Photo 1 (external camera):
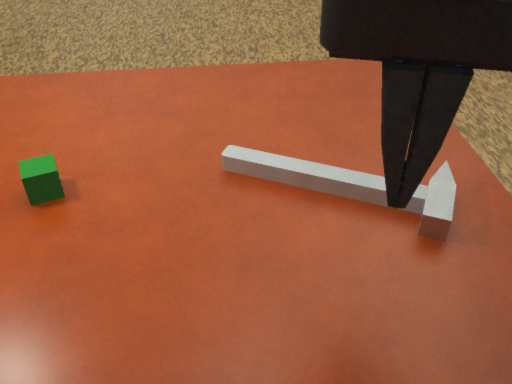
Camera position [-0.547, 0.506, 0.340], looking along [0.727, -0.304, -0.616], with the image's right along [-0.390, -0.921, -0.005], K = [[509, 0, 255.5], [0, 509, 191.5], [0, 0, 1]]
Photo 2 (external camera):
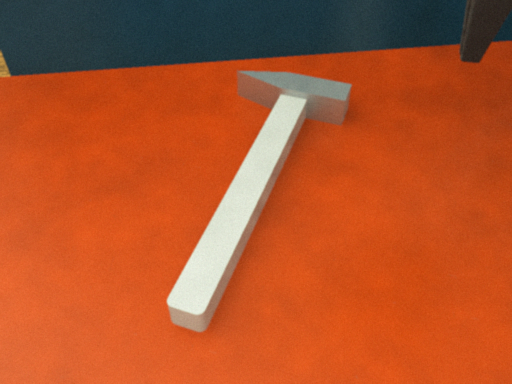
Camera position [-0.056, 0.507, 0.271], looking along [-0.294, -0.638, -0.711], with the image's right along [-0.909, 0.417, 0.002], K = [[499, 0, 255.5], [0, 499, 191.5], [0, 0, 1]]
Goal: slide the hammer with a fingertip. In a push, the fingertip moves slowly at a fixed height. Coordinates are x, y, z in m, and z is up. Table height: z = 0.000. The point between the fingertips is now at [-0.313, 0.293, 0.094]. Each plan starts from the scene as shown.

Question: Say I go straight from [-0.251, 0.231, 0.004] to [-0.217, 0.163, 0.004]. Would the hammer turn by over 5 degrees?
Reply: Yes.

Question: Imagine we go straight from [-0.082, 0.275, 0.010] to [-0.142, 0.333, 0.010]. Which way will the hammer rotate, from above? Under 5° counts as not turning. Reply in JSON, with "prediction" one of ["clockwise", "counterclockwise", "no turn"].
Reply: {"prediction": "counterclockwise"}

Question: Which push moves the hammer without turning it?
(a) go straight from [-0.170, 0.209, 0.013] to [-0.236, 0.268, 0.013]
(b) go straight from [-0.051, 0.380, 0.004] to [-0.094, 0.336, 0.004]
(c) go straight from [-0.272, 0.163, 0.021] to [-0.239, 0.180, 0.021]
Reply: (b)

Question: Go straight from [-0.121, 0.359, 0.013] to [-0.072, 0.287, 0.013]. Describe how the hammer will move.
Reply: It slides, and turns clockwise by about 20° (seen from above).

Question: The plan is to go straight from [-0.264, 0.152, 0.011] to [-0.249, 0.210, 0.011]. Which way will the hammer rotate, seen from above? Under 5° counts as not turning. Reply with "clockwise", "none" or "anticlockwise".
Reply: clockwise

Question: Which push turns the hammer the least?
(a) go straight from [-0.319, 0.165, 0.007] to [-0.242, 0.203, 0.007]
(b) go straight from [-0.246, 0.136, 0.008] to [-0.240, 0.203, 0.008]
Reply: (b)

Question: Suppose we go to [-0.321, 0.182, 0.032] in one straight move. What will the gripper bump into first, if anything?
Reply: Nothing
